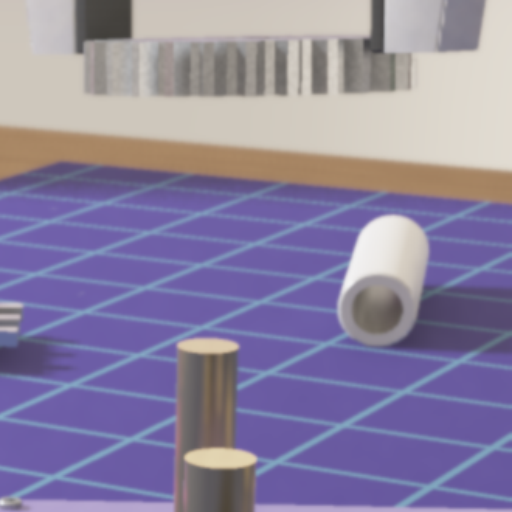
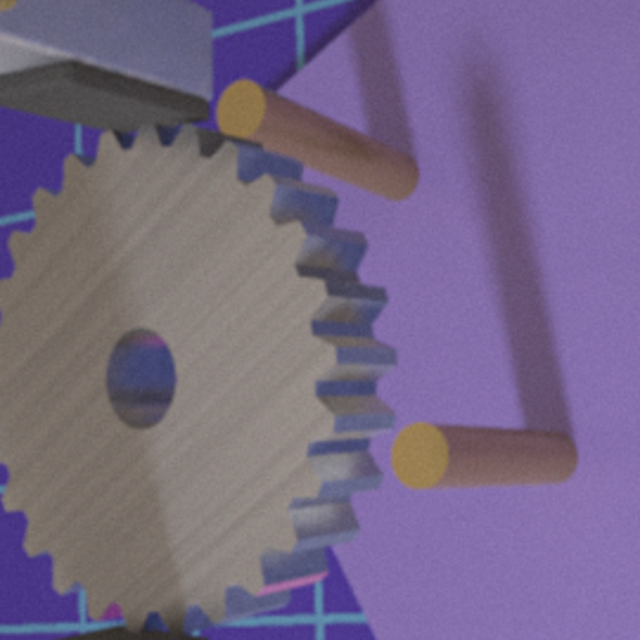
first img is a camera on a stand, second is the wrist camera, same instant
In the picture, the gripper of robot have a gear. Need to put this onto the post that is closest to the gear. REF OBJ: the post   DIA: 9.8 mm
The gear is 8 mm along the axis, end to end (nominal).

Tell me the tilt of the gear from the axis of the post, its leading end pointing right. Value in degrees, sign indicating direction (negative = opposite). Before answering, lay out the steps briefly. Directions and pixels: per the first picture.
Leading end at (248, 90)
10 mm back along its center line: (249, 25)
If it were straight, that would be at (250, 25)
The difference has a component of 1.4 px left
At about 6.6 px/mm, that's 1.4 / 6.6 = 0.2 mm
Its back end leans asin(0.2 / 10) = 1° that way, so its leading end points right
So: 1
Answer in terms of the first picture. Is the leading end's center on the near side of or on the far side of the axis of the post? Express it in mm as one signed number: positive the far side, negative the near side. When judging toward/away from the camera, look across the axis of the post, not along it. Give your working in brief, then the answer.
The first picture: leading end at (248, 90), post at (207, 345)
The second picture: leading end at (208, 378), post at (419, 455)
Let g be the gap along the axis, d the offset away from the first picture's camera, and s the offset to the right in the first picture
s ≈ 5.3 mm
In the first picture it looks 39.6 mm out along the axis: 0.97 g + 0.24 d = 39.6
In the second picture it looks 21.8 mm out along the axis: 0.57 g + 0.71 d + 0.42 s = 21.8
Solving: g = 42.4 mm, d = -6.5 mm
So: -6.5
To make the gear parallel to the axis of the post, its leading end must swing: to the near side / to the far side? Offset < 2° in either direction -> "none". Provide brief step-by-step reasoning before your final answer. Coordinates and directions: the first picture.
If it were straight, the gear would be seen about 82° from end-on
It's seen about 88° from end-on
Its back end leans 88 - 82 = 6° to the far side, so its leading end points to the near side
So: far side
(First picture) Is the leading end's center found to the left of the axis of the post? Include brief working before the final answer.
Leading end at (248, 90), post at (207, 345)
Gap along the axis ≈ 42.3 mm
Pushed straight on, it lands at (241, 356)
Its miss has a component of 33.7 px right
Scale that way ≈ 6.34 px/mm
Offset = 33.7 / 6.34 = 5.3 mm
So: no
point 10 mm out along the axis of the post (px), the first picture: (209, 285)
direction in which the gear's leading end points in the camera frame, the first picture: [0.02, 0.99, 0.15]
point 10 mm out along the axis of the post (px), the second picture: (375, 455)
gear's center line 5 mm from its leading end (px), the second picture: (167, 378)
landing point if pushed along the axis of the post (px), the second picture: (436, 401)
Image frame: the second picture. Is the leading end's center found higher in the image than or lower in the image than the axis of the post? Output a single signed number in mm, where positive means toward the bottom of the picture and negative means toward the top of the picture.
-7.9
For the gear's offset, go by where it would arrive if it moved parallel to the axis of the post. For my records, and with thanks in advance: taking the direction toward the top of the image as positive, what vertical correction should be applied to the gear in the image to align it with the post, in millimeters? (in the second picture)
-7.9 mm
